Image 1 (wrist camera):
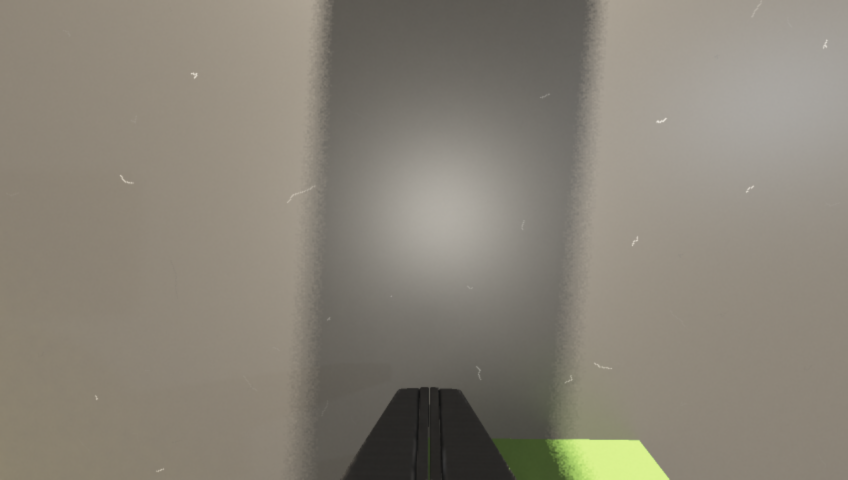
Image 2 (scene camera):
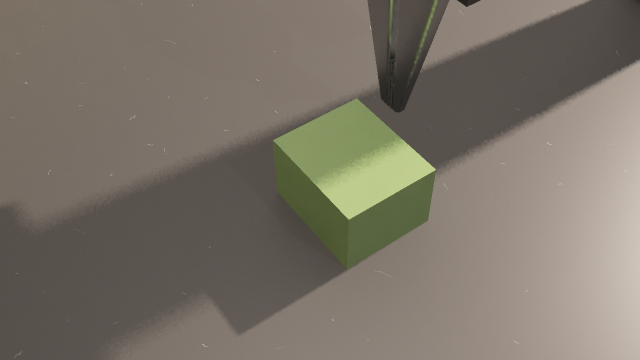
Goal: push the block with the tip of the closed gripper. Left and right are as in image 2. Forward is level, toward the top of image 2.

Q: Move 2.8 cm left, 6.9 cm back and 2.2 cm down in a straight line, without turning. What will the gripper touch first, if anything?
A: The block
